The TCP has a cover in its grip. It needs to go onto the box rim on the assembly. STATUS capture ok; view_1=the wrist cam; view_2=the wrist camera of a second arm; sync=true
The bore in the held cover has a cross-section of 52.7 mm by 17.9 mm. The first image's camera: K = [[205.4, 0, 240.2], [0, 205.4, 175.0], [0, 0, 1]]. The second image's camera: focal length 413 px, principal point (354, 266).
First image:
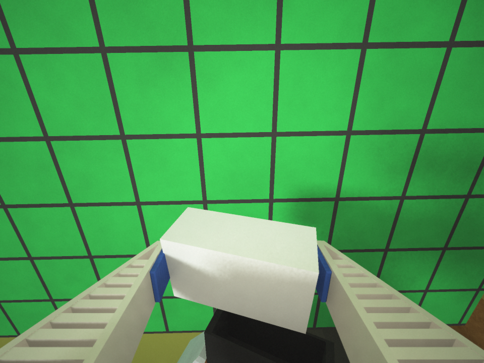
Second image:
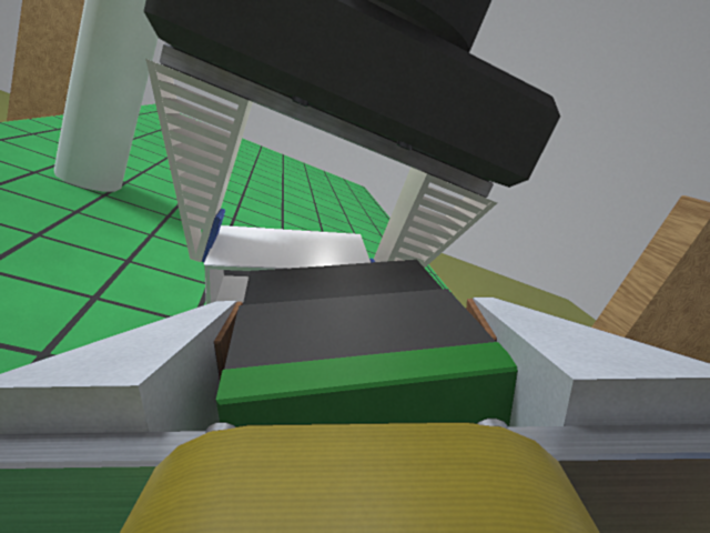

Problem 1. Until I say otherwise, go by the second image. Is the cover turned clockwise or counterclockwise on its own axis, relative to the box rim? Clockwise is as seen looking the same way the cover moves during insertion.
counterclockwise

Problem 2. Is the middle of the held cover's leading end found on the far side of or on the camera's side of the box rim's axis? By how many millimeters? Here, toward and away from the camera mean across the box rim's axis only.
5.2 mm to the far side

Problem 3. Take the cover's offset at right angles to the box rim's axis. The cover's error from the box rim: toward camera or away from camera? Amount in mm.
Away from camera, 5.2 mm.

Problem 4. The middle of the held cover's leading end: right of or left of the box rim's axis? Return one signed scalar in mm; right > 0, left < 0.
-15.2

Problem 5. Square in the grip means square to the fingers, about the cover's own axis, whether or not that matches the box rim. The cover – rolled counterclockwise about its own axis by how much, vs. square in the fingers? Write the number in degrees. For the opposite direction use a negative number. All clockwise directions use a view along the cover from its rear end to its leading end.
-15.9

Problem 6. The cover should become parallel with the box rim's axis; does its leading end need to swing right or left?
right

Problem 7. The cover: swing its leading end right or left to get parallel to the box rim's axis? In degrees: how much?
2.4° right

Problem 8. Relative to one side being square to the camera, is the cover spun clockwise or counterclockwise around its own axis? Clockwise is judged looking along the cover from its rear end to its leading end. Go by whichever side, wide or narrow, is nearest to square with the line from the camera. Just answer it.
counterclockwise

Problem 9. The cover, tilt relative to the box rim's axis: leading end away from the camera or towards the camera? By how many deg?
6.3° away

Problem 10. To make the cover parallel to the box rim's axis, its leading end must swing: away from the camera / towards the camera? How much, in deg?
6.3° towards
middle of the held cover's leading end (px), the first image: (241, 290)
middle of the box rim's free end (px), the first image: (267, 337)
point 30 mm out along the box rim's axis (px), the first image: (270, 282)
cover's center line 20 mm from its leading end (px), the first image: (240, 258)
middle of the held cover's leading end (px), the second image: (290, 295)
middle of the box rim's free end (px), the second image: (336, 289)
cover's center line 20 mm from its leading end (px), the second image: (290, 268)
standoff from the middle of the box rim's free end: 12.8 mm
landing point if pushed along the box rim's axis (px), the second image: (291, 312)
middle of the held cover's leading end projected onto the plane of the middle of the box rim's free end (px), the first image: (241, 310)
